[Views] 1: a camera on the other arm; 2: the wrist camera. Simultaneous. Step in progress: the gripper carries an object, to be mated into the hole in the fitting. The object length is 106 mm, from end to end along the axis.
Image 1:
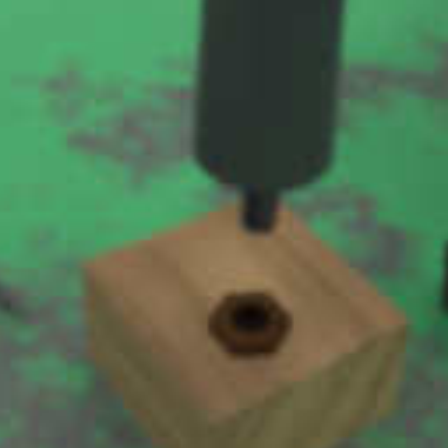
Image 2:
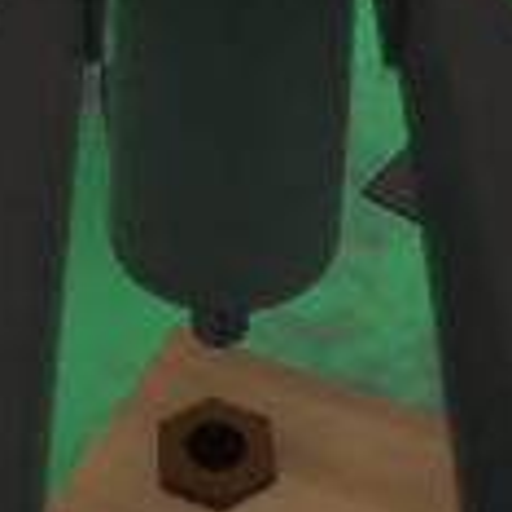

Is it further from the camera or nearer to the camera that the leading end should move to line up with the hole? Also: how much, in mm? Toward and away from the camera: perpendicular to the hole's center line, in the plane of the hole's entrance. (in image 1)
0 mm
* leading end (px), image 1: [258, 224]
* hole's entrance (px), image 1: [250, 317]
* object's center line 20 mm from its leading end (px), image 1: [265, 119]
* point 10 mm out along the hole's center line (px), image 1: [253, 273]
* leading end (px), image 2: [219, 327]
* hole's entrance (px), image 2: [216, 446]
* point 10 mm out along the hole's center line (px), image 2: [219, 392]
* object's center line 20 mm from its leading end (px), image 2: [226, 185]
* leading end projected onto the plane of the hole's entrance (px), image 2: [213, 446]
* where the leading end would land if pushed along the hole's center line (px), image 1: [251, 318]
